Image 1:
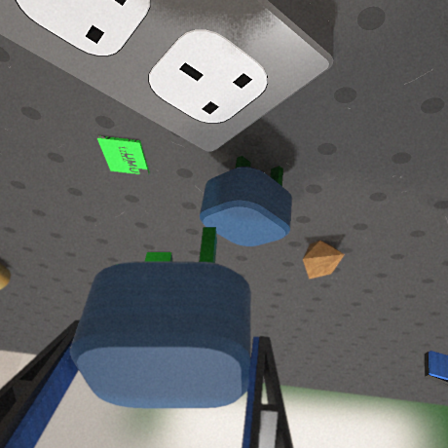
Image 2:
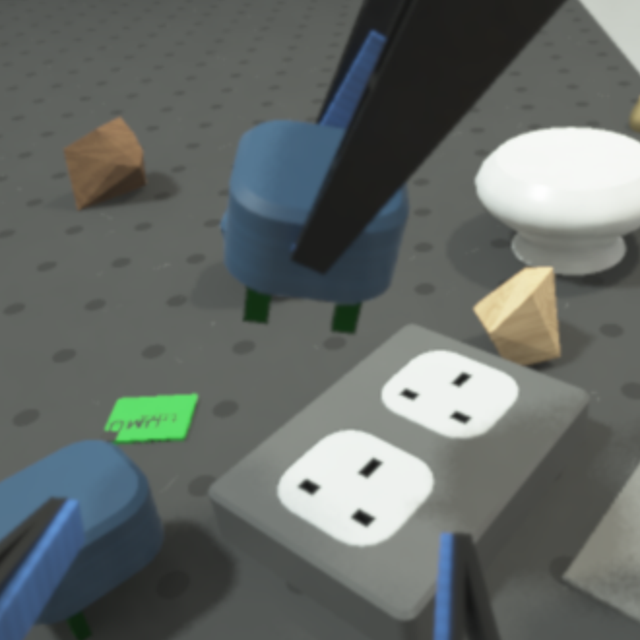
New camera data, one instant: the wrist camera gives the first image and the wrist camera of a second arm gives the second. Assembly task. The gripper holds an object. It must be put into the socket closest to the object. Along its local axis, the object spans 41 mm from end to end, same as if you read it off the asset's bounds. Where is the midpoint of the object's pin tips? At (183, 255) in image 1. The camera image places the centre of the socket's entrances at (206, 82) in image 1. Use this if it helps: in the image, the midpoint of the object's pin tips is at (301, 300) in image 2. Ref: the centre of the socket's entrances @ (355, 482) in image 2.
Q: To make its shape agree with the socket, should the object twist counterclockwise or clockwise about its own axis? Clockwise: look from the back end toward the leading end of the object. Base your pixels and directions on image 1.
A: Clockwise
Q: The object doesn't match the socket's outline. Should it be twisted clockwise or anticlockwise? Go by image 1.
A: clockwise
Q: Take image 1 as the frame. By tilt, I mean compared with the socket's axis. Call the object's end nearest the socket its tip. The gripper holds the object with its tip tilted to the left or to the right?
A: The tip is tilted to the left.
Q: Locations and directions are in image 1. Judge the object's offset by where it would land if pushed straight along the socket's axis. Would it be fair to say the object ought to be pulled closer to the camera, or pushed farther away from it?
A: pulled
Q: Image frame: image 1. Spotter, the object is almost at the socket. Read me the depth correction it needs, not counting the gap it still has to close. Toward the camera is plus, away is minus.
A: +6 mm
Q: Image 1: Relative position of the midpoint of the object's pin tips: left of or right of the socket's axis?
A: Right
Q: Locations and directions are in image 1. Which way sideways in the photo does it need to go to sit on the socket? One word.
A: left
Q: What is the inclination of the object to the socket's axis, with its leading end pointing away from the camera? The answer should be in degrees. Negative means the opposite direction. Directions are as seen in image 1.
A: 16.0
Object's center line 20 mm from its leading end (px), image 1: (174, 308)
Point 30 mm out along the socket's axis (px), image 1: (193, 140)
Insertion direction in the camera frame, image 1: [0.10, -0.84, 0.53]
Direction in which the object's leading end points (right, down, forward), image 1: [0.00, -0.68, 0.73]
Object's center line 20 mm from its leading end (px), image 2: (311, 238)
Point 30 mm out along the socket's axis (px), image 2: (345, 410)
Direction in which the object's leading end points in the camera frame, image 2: [-0.21, 0.79, 0.58]
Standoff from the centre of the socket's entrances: 7.2 cm
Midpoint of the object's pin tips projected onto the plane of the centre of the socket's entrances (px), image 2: (331, 492)
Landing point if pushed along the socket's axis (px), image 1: (216, 96)
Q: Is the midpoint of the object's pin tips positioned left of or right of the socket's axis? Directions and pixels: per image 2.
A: Left
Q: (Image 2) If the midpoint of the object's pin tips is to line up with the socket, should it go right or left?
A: Right
